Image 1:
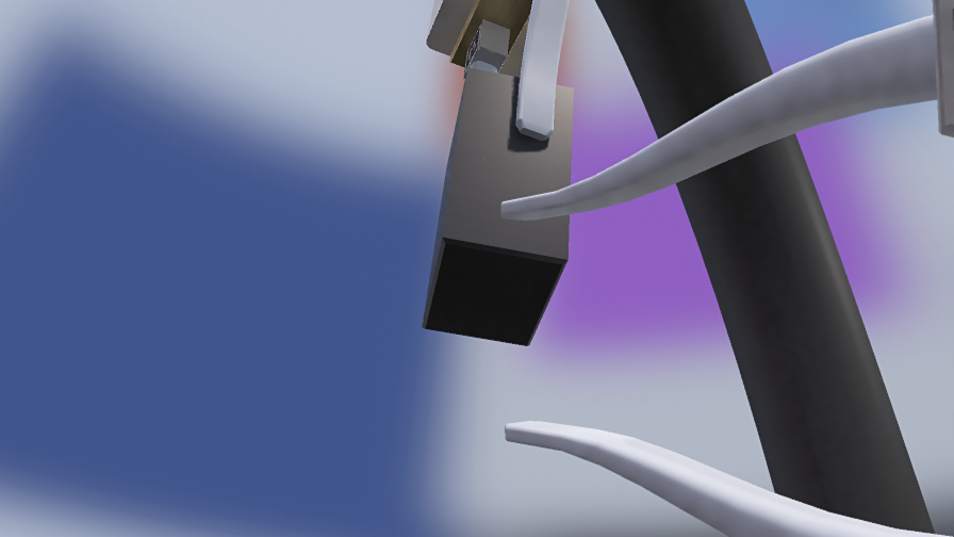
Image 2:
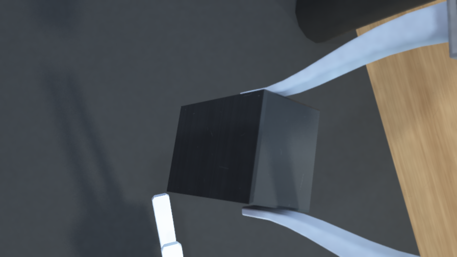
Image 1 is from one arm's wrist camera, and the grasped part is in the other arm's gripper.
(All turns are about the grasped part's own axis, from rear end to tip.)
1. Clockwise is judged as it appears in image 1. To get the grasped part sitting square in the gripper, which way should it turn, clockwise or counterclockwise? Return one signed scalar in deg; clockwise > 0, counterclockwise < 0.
+11
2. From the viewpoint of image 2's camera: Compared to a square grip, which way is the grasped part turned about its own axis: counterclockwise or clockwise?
clockwise
